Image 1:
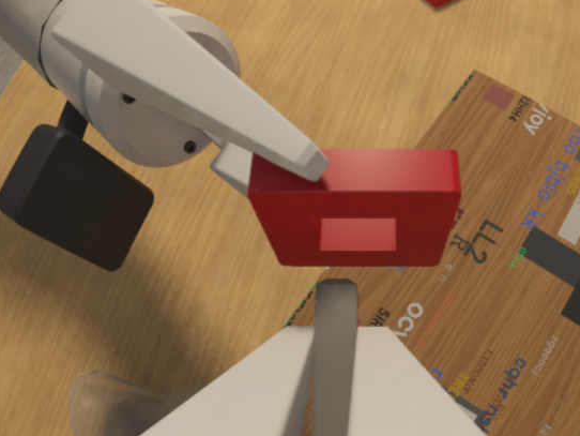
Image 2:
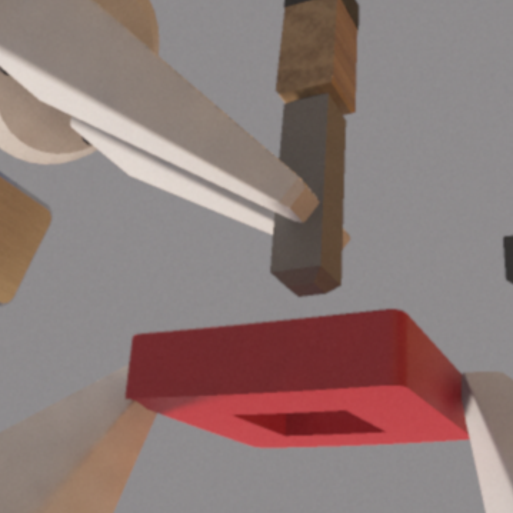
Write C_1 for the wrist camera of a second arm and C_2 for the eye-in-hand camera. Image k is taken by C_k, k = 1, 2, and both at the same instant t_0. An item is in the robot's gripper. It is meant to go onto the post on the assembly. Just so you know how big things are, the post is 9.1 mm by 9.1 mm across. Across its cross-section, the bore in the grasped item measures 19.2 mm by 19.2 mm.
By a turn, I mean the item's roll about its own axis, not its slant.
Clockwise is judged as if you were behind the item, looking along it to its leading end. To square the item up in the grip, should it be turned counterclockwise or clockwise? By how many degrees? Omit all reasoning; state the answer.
20.4° clockwise
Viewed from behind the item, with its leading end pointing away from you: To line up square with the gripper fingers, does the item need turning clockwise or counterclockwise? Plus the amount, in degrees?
20.4° clockwise
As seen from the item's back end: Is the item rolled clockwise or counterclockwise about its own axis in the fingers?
counterclockwise
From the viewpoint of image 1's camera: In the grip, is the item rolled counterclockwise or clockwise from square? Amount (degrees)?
20.4° clockwise
